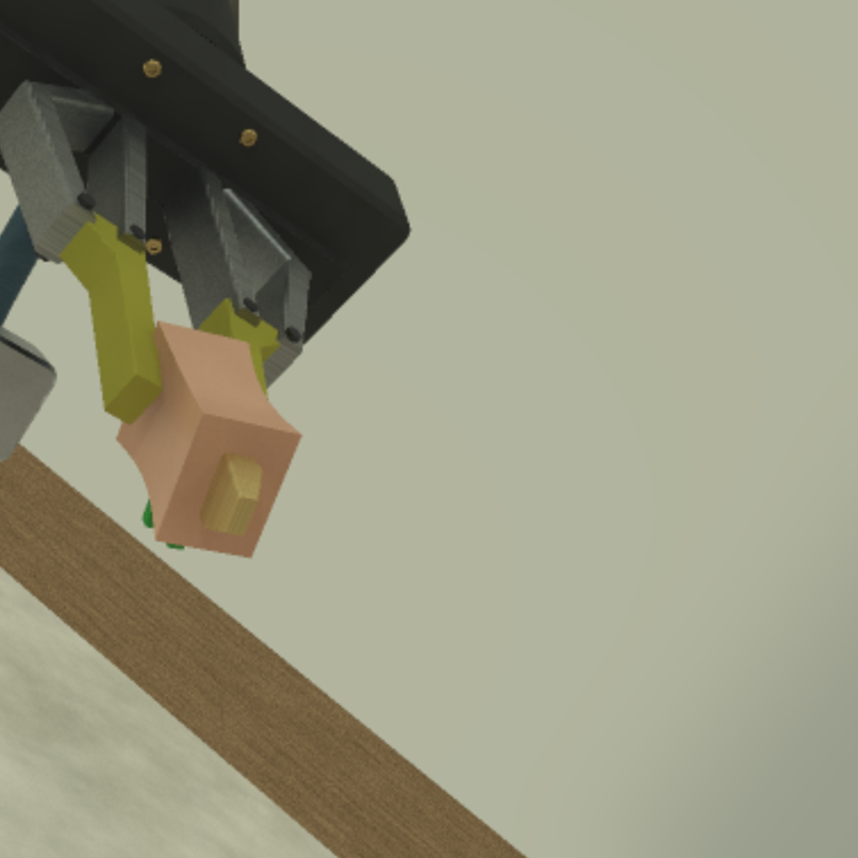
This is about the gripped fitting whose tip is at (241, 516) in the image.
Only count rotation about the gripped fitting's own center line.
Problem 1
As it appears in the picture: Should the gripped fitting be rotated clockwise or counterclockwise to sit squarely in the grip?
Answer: clockwise
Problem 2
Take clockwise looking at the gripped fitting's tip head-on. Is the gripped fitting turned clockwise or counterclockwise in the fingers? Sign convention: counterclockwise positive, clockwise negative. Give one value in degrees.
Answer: 17.6
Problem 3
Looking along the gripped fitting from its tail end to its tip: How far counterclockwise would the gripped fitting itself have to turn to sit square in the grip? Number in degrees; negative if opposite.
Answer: 17.6
